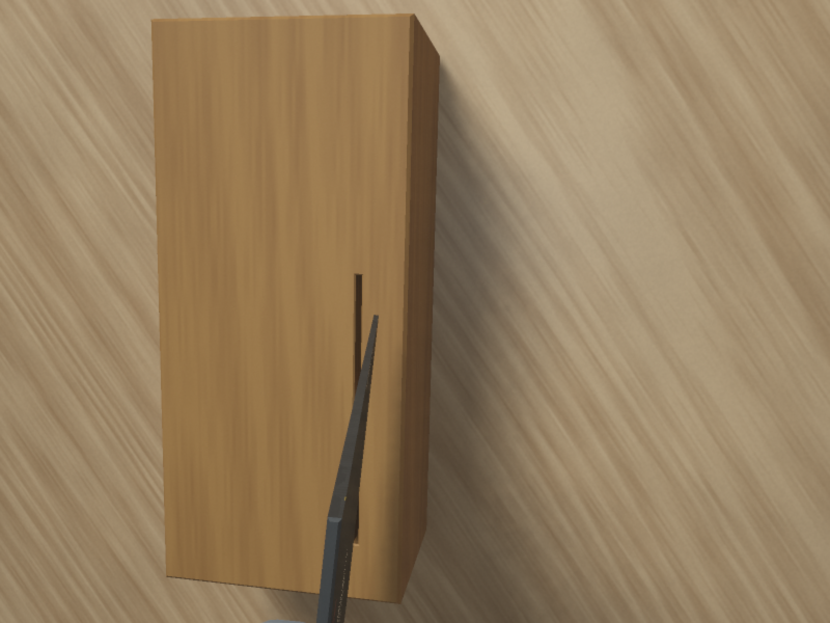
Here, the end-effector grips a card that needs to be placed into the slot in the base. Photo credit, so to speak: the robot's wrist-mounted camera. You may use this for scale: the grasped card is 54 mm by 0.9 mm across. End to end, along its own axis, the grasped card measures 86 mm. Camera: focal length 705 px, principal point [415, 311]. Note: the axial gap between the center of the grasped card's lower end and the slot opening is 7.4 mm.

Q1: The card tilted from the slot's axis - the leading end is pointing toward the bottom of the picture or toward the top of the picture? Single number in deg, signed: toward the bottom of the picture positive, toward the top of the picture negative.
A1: 0

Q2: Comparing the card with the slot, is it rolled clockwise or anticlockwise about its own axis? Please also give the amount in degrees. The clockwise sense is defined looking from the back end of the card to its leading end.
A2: Clockwise, 5°

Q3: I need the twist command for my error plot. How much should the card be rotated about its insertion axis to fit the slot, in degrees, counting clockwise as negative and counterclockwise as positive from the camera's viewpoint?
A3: 5°

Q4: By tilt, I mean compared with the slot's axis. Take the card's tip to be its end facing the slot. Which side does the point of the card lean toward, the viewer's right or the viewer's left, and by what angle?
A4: The viewer's left, 11°

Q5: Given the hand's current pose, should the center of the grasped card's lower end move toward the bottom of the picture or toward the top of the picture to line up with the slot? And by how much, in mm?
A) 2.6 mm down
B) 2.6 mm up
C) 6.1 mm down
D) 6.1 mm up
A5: D
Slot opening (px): [356, 413]
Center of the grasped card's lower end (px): [360, 457]
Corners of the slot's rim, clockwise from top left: [355, 280], [361, 281], [358, 539], [352, 539]
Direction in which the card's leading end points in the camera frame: [-0.02, -0.14, 0.99]
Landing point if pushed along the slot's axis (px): [369, 444]
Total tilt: 11°
